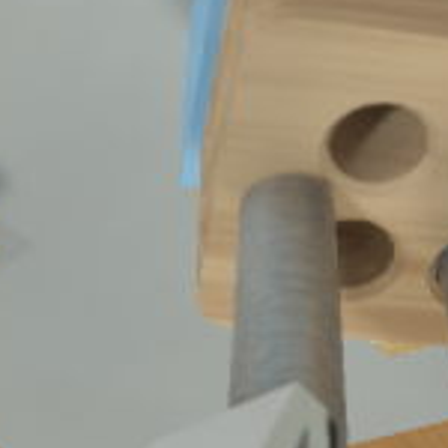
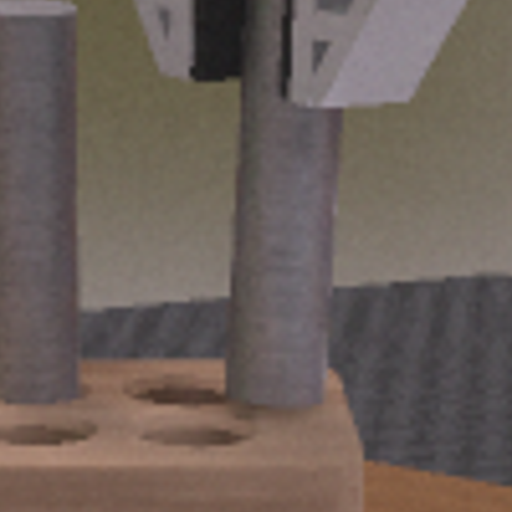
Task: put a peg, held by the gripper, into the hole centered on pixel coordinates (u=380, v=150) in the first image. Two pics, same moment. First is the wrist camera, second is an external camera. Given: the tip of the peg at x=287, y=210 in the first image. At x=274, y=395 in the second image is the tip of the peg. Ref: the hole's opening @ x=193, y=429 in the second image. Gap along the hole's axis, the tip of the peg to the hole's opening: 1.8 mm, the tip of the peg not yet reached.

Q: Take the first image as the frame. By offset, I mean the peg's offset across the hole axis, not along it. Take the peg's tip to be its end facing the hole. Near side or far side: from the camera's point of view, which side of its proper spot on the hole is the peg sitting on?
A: Far side
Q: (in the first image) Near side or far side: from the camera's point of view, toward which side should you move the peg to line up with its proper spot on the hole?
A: Near side
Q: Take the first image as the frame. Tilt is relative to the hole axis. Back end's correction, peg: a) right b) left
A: a
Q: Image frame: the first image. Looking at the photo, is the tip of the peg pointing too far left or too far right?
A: It's pointing too far right.
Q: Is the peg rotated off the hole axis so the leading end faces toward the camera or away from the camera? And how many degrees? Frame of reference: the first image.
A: 2 deg toward
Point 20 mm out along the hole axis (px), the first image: x=405, y=265
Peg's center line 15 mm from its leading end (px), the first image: x=287, y=302
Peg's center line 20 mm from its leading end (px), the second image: x=284, y=234
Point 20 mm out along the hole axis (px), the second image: x=194, y=266
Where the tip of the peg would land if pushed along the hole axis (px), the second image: x=274, y=410
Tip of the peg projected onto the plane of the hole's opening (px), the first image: x=286, y=200
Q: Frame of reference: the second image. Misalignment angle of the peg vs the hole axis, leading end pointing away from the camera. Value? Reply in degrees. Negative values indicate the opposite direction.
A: -3
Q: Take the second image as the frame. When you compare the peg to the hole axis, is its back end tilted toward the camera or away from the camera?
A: Away
